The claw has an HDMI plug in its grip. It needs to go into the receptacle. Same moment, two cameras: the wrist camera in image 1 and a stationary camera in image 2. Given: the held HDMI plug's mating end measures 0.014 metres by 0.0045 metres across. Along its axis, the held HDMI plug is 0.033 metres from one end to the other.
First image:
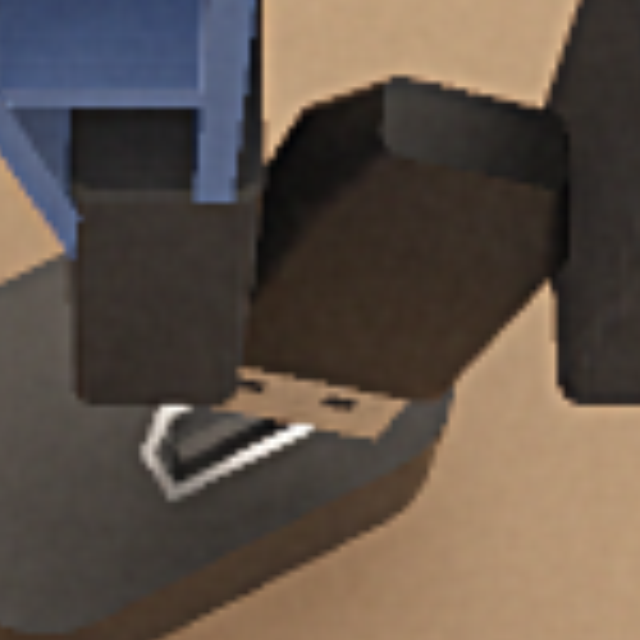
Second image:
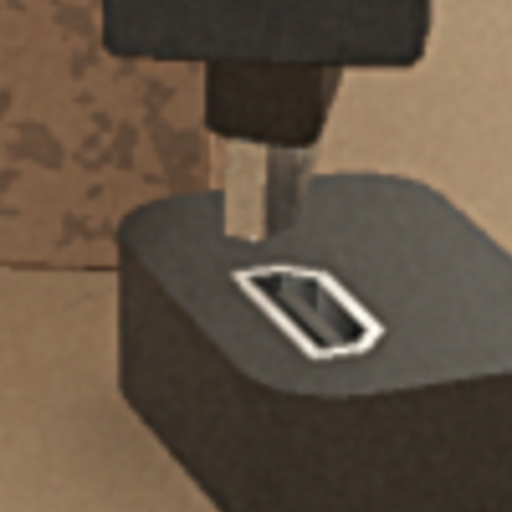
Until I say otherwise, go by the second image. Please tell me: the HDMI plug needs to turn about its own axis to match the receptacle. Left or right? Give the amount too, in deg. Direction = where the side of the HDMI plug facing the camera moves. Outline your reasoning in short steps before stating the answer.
Across its tip, its midline runs from [246, 176] to [309, 187]
Matched to the receptacle, that would run from [247, 188] to [307, 175]
So it's rolled about 33° left
So: right, 33°
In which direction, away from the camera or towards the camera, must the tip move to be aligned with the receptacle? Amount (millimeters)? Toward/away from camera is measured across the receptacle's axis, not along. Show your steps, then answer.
The second image: tip at [277, 181], receptacle at [312, 308]
The first image: tip at [274, 391], receptacle at [247, 413]
Let g be the gap along the axis, d the offset away from the second image's camera, and s the offset to the right in the second image
s ≈ -2.4 mm
In the second image it looks 8.9 mm out along the axis: 0.92 g + 0.4 d = 8.9
In the first image it looks 1.5 mm across the axis (right is positive): -0.97 d - 0.26 s = 1.5
Solving: g = 10.1 mm, d = -0.9 mm
So: away, 0.9 mm
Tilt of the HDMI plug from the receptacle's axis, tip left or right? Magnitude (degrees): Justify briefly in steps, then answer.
Tip at [277, 181]
10 mm back along its center line: [283, 66]
If it were straight, that would be at [278, 47]
The difference has a component of 5.7 px right
At about 14.59 px/mm, that's 5.7 / 14.59 = 0.4 mm
Its top leans asin(0.4 / 10) = 2° that way, so its tip points left
So: left, 2°
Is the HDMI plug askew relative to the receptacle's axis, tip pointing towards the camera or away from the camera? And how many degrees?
away, 16°
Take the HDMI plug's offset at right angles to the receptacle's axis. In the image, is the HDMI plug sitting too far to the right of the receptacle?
No
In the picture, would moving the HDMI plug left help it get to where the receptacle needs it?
No
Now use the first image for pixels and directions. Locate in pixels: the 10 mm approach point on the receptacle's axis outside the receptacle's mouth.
[255, 359]
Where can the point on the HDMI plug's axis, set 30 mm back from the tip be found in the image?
[451, 164]
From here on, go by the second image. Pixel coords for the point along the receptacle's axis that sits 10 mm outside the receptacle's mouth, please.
[312, 178]
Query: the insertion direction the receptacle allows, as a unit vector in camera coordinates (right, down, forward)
[0.02, 0.91, 0.41]
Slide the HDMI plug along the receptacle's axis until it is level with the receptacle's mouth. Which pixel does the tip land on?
[277, 313]
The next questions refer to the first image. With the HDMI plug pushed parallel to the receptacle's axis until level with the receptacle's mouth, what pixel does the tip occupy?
[265, 444]
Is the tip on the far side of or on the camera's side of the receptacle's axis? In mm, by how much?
camera's side, 2.1 mm
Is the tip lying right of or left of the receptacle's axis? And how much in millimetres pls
right, 1.5 mm
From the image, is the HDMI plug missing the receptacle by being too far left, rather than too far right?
No
